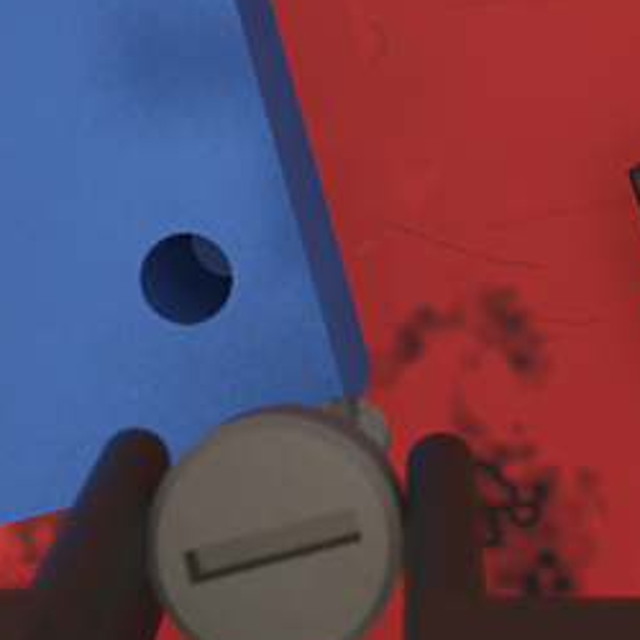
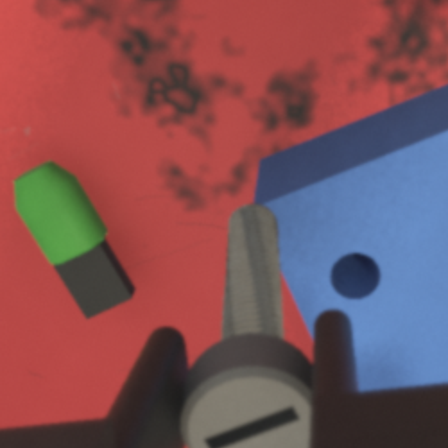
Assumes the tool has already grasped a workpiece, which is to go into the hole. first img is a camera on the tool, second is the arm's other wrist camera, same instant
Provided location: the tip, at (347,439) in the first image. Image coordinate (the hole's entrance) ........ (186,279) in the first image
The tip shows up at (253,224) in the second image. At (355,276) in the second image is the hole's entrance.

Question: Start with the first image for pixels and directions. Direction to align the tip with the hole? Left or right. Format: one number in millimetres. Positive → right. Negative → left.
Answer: -18.9

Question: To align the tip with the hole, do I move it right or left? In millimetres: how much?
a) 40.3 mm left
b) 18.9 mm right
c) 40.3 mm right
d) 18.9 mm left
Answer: d

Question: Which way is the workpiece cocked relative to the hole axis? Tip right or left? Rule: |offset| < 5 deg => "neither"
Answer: neither

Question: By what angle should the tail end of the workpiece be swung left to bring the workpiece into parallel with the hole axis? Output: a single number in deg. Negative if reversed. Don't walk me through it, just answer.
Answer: -1

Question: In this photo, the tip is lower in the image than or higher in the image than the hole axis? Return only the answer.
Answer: Lower

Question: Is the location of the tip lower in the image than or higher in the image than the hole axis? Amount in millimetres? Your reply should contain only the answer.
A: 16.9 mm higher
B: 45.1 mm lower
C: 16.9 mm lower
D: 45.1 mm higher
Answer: C

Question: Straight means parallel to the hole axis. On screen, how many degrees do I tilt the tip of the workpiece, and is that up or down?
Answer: 7°, up

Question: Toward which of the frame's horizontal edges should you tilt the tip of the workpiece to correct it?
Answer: Toward the top edge
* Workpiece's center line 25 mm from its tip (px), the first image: (323,472)
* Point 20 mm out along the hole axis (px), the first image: (153,309)
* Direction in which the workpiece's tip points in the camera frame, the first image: [0.03, 0.04, 1.00]
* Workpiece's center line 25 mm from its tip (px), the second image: (252,290)
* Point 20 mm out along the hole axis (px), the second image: (362,318)
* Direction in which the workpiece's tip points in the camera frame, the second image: [-0.09, -0.40, 0.91]
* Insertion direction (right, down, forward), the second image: [-0.05, -0.29, 0.96]
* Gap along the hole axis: 7.1 mm
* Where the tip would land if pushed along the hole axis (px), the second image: (254,212)
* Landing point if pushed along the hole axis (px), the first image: (351,423)
